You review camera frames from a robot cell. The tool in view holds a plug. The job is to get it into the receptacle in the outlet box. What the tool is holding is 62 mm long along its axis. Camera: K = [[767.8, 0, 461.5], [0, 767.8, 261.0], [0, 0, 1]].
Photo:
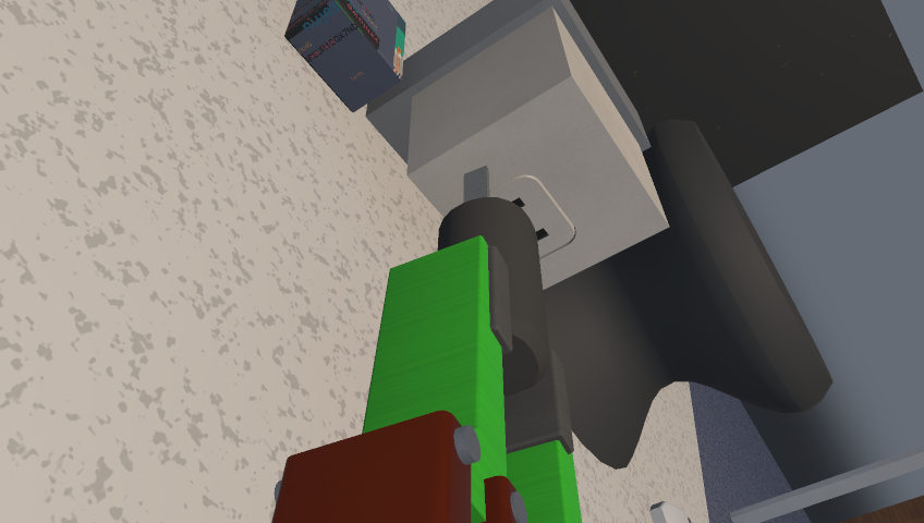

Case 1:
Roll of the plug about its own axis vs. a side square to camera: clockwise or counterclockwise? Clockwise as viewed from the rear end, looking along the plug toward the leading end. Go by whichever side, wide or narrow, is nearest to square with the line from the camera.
counterclockwise
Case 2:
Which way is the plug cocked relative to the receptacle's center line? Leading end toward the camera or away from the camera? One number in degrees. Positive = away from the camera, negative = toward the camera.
1
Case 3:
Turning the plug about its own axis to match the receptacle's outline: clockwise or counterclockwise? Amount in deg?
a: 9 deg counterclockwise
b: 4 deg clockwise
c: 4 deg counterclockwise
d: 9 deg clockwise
a
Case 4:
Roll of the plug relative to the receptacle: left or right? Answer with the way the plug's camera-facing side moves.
right
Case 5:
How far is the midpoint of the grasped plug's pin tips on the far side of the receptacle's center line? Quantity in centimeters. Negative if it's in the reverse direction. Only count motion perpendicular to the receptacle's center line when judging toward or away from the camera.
-1.64
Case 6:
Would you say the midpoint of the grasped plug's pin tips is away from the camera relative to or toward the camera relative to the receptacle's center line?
toward
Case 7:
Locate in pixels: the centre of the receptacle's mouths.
[522, 223]
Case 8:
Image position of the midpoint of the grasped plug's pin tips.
[486, 190]
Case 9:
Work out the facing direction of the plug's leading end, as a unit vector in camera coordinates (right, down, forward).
[0.01, -0.63, 0.78]
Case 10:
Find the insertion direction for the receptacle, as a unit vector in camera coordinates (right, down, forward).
[-0.02, -0.64, 0.77]
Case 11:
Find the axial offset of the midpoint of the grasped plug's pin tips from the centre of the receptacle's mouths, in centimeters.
0.56
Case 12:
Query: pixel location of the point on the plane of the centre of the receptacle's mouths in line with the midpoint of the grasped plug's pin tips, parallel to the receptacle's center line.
[485, 177]
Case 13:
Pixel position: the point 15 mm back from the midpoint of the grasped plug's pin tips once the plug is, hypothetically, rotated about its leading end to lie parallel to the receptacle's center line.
[489, 225]
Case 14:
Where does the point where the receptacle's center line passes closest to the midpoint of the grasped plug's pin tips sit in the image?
[523, 235]
